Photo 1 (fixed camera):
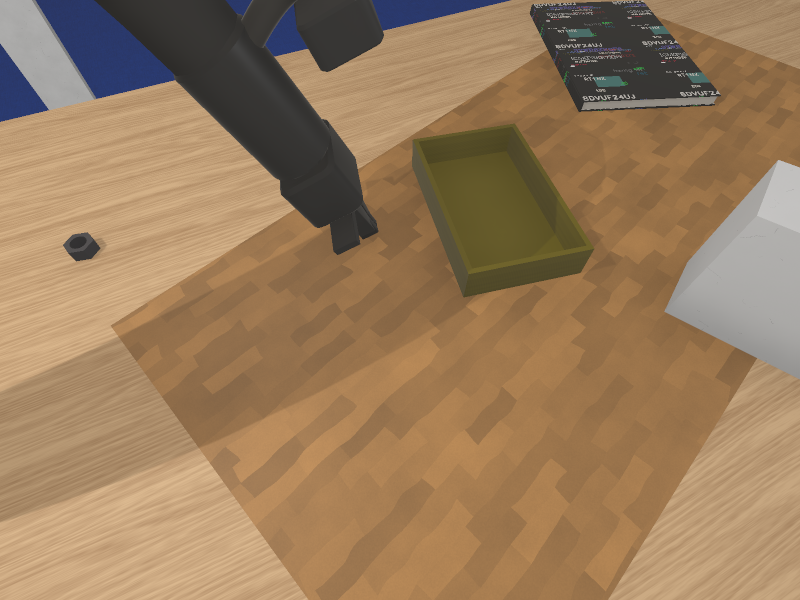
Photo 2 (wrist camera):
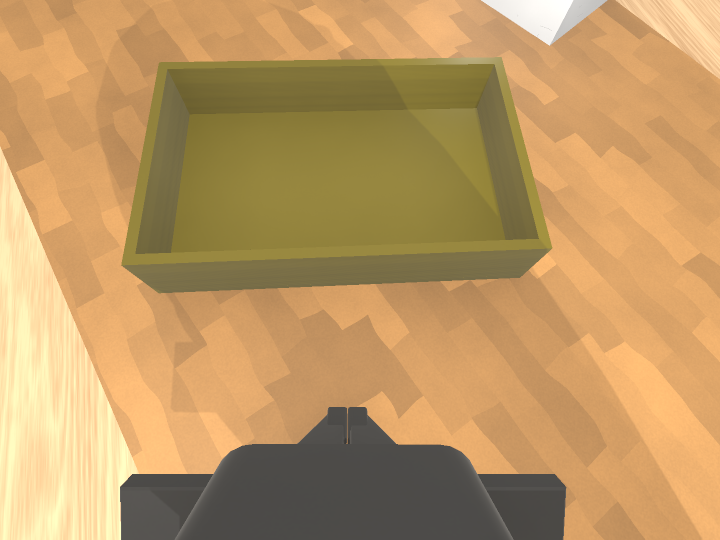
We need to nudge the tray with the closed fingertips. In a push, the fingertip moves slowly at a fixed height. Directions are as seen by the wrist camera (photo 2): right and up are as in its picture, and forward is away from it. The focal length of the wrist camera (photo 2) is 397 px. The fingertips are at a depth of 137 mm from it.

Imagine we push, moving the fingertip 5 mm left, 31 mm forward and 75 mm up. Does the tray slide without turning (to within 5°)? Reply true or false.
true
